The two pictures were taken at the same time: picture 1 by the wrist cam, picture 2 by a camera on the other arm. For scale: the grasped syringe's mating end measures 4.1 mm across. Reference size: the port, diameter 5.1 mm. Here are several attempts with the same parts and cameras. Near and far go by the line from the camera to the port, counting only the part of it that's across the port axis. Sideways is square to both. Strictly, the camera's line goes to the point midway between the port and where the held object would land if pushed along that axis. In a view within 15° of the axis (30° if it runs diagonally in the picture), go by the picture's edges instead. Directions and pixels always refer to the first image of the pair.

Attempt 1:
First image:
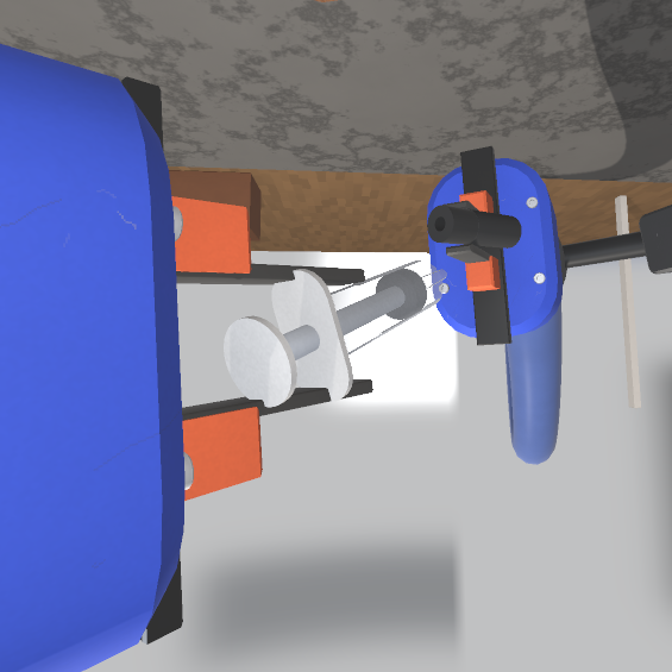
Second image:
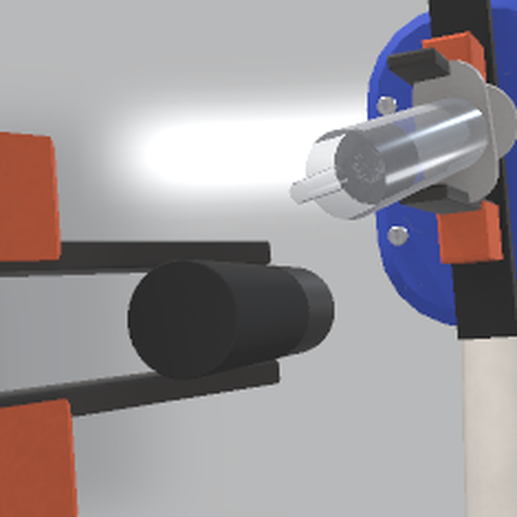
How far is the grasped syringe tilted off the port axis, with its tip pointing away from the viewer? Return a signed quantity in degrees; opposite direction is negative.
19
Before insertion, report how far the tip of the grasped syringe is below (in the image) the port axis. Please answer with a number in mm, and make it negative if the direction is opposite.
17
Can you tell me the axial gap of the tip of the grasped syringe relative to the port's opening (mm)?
2

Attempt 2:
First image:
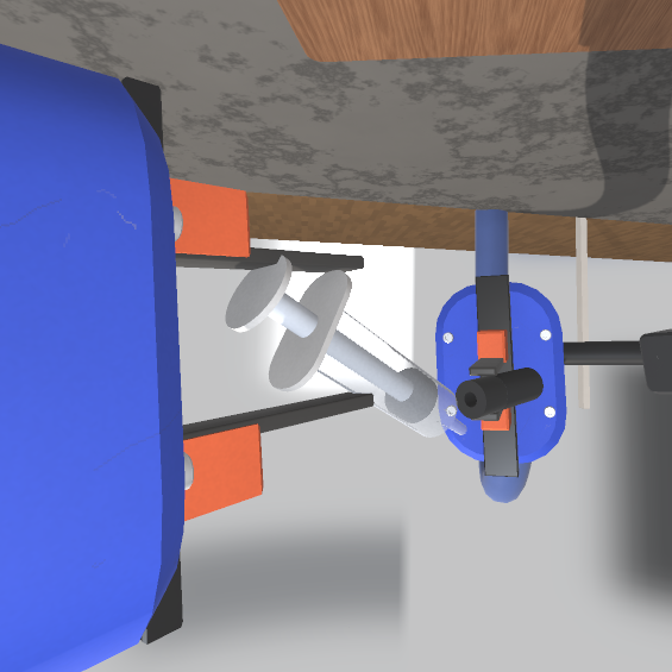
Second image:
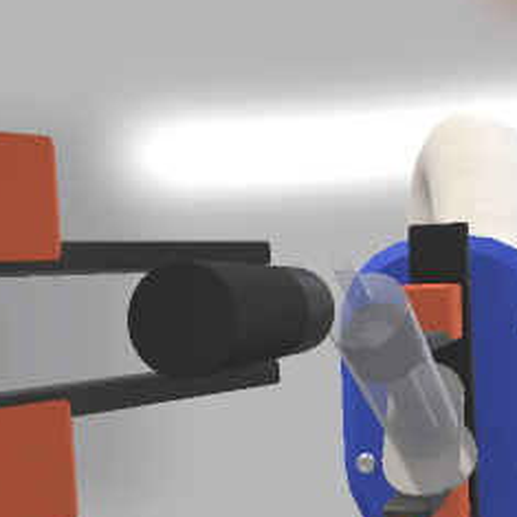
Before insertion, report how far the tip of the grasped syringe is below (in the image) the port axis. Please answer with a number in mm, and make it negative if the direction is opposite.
8
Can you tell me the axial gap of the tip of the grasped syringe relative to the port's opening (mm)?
11

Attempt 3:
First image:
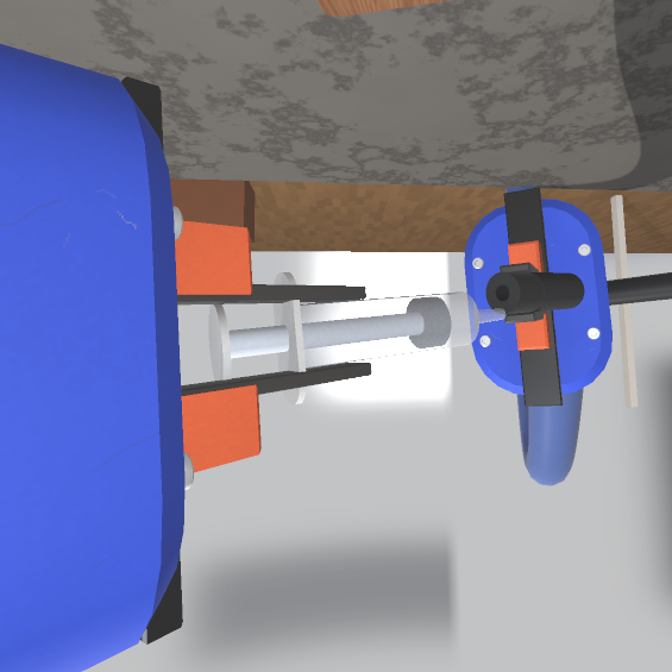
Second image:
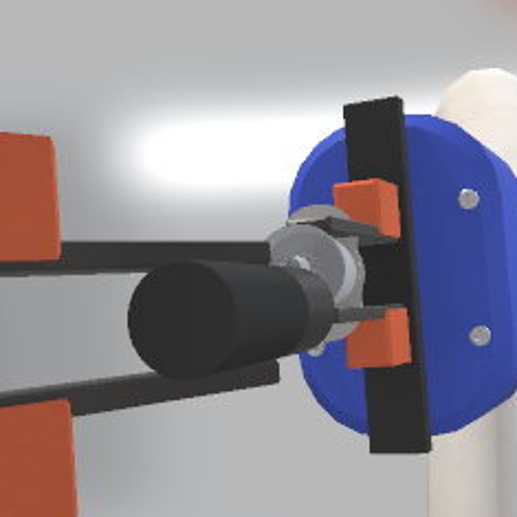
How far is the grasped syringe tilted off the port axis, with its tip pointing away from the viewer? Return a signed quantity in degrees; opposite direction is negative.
-12
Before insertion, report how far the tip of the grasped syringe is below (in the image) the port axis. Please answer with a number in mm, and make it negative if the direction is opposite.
6
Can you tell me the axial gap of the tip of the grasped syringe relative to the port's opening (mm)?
1

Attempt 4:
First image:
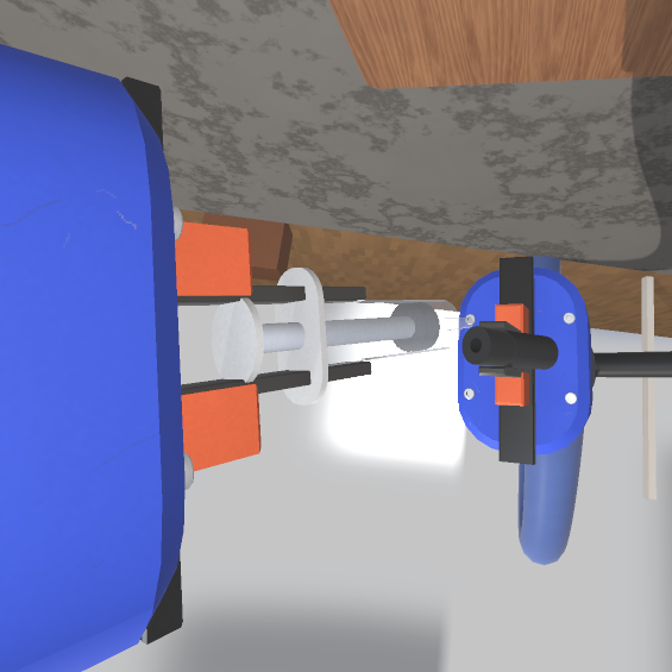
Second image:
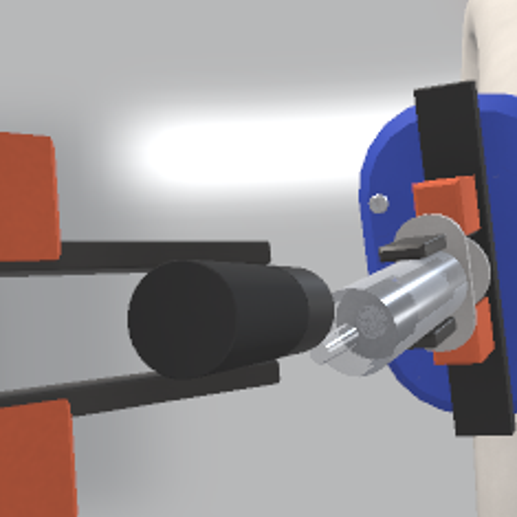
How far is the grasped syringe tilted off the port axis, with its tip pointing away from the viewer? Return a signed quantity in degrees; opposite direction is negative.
9
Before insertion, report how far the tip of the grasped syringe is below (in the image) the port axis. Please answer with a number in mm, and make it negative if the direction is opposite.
-7
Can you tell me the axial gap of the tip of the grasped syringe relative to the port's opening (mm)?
5

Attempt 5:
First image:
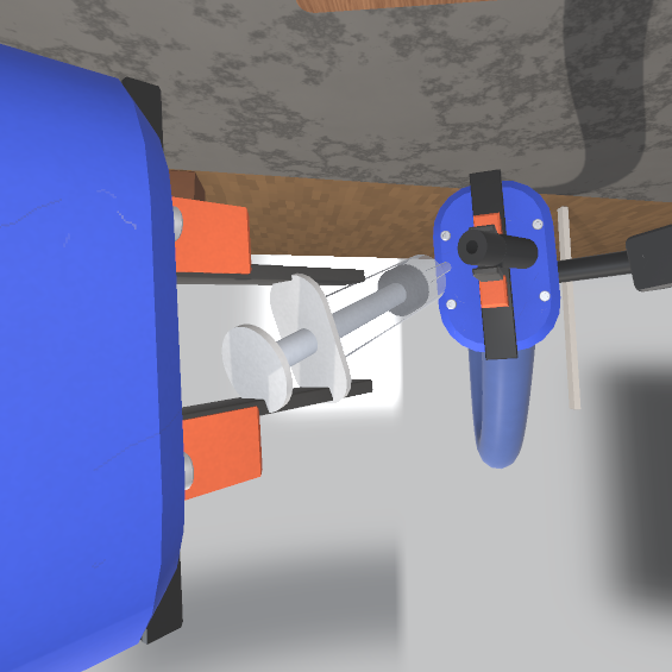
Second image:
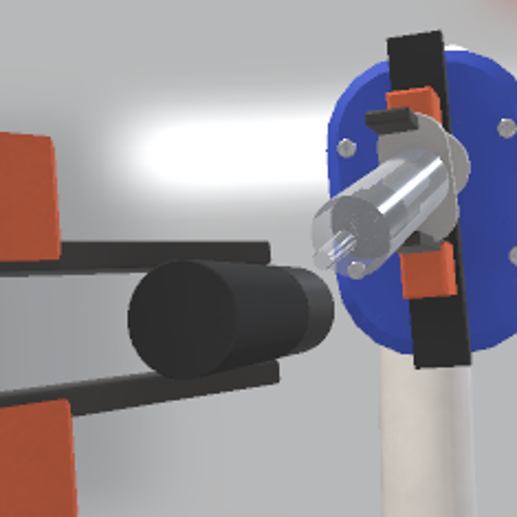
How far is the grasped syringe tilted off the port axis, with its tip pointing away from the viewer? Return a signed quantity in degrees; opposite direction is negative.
11
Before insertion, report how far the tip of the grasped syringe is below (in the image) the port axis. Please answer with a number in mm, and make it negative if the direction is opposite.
7
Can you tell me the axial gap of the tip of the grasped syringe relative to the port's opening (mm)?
16

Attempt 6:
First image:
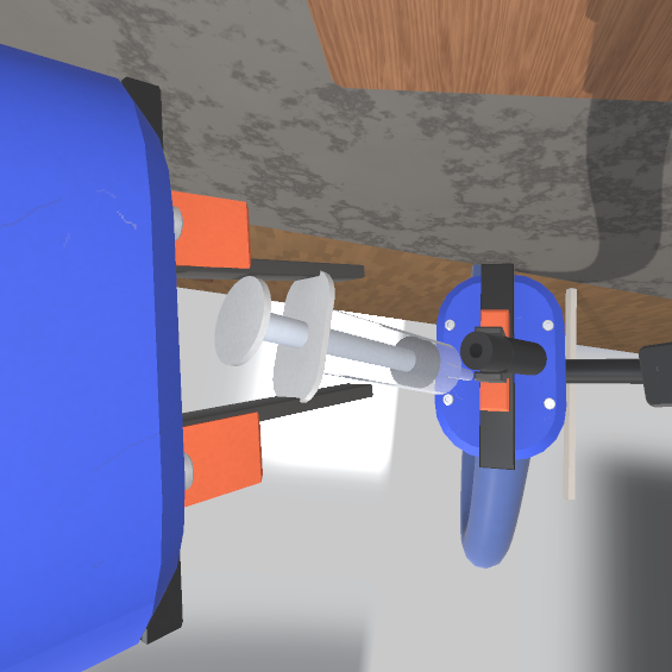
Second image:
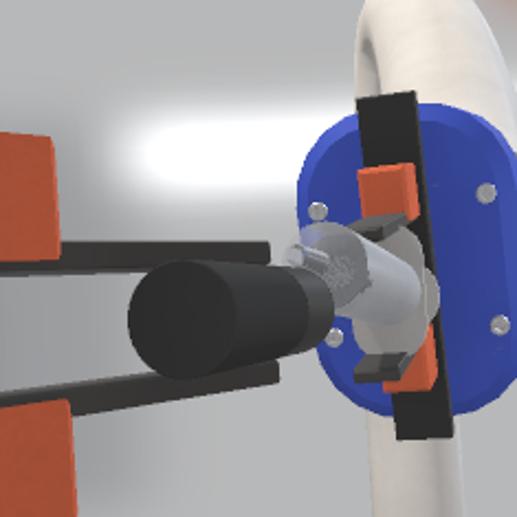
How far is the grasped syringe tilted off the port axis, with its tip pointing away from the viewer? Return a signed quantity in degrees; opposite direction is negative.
0
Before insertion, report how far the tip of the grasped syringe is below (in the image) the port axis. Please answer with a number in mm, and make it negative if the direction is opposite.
8
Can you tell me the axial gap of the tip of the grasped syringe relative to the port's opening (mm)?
4
